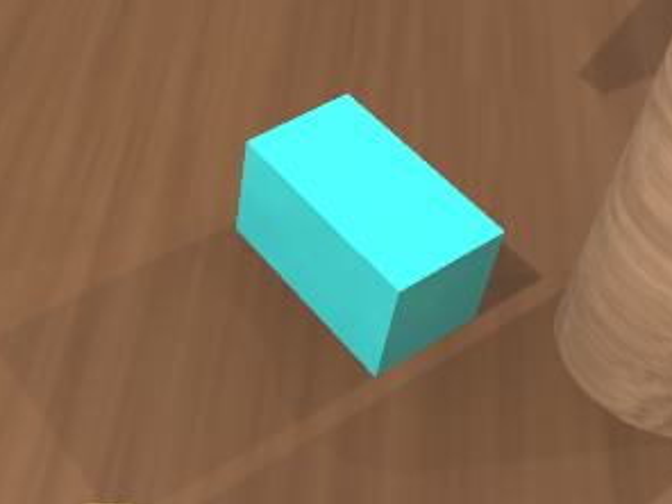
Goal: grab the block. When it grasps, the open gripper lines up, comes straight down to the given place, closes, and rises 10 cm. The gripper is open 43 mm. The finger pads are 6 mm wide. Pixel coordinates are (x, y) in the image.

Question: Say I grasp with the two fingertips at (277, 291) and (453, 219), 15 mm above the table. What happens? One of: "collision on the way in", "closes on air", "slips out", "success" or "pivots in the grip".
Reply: success
